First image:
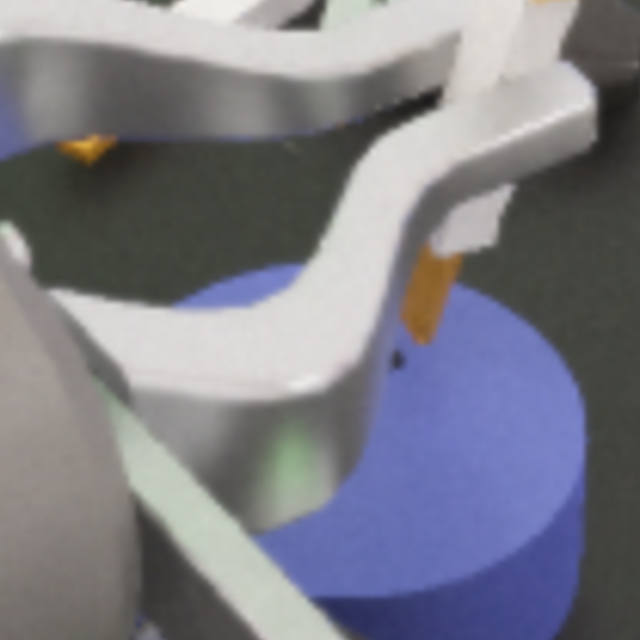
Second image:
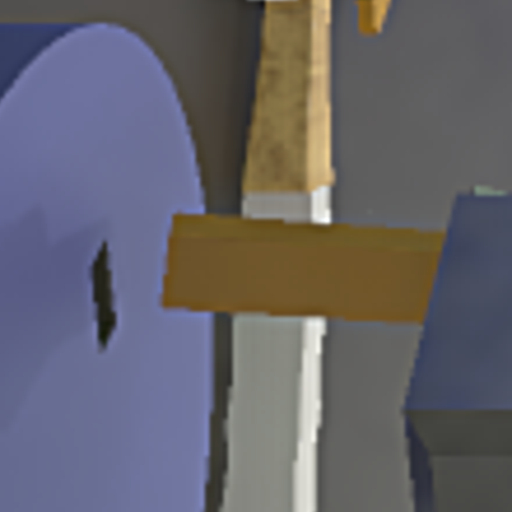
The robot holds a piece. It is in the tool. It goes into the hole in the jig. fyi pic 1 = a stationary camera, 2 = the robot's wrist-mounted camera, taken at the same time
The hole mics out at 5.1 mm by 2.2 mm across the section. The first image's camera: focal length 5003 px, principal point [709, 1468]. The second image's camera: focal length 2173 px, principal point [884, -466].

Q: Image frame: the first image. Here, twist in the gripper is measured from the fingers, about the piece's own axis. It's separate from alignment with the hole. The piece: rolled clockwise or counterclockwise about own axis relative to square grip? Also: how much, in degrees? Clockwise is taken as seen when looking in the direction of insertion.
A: Hard to tell from this view: somewhere between 28.0 deg clockwise and 2.0 deg counterclockwise. A closer look or another angle would help.
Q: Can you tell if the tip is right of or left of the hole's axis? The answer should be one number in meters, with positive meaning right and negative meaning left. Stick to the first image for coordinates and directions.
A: 0.0029
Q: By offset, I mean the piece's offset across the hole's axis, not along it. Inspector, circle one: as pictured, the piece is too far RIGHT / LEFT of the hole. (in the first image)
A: Right
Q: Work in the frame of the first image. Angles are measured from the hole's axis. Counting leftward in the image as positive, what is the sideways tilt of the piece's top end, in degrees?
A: -12.7°
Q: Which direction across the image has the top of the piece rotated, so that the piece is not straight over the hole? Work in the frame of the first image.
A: Right
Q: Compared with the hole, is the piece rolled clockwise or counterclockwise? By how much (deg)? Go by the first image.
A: Can't tell exactly from this view: somewhere between 16.0 deg clockwise and 14.0 deg counterclockwise. A closer look or another angle would help.
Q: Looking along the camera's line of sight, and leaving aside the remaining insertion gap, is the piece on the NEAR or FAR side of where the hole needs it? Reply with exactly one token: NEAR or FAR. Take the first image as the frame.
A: FAR
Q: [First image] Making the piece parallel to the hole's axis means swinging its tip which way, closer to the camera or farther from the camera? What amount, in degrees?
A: Closer, 5.5 deg
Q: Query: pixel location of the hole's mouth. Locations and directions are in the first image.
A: [386, 352]
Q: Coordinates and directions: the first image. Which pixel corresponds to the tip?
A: [414, 328]
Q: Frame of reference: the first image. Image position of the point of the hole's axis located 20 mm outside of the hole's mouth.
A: [387, 201]
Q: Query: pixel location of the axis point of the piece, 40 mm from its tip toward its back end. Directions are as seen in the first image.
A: [509, 50]
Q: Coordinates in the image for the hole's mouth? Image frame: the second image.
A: [103, 296]
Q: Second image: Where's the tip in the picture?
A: [166, 260]
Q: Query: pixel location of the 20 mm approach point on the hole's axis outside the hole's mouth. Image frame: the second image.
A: [494, 299]
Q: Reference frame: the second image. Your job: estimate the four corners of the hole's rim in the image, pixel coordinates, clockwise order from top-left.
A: [105, 241], [115, 324], [101, 352], [91, 267]
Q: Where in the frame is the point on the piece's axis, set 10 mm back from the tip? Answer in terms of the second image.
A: [360, 273]
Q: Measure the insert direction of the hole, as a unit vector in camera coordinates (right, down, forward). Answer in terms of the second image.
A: [-1.00, -0.01, -0.01]
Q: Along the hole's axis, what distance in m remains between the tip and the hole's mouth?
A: 0.0022 m
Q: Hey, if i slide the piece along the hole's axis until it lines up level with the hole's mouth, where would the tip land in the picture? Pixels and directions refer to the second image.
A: [124, 260]
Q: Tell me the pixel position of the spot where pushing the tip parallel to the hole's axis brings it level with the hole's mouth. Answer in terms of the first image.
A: [414, 344]
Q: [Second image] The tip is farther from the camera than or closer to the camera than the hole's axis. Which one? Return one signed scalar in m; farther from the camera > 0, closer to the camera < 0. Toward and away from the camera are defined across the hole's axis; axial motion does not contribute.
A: 0.0026
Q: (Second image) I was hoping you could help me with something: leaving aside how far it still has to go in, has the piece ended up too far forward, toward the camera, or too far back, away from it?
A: back
